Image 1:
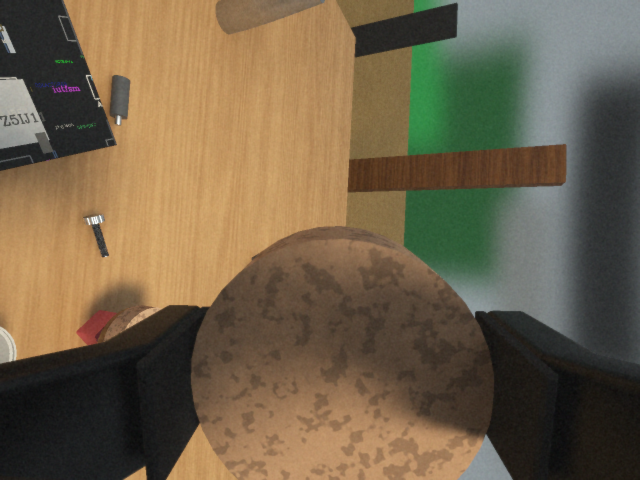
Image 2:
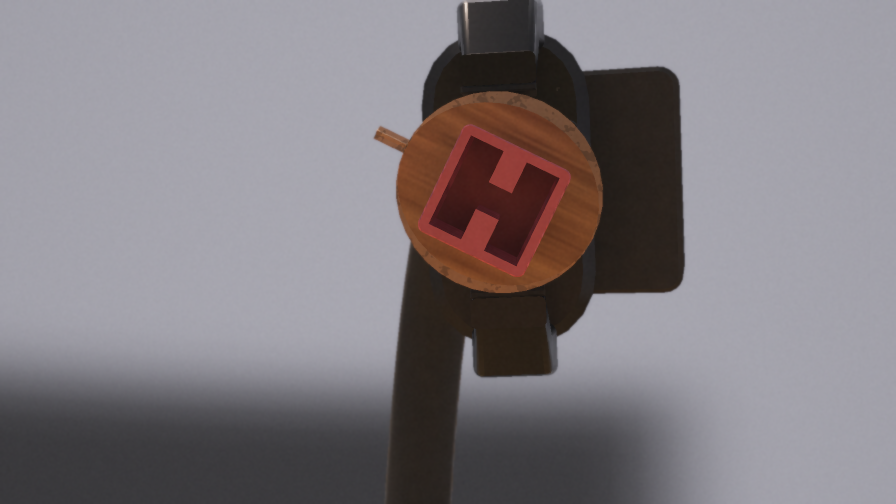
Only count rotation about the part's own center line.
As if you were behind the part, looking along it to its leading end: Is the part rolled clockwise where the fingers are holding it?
no
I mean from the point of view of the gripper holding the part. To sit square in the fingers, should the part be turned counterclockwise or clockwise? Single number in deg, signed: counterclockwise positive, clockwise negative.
-28
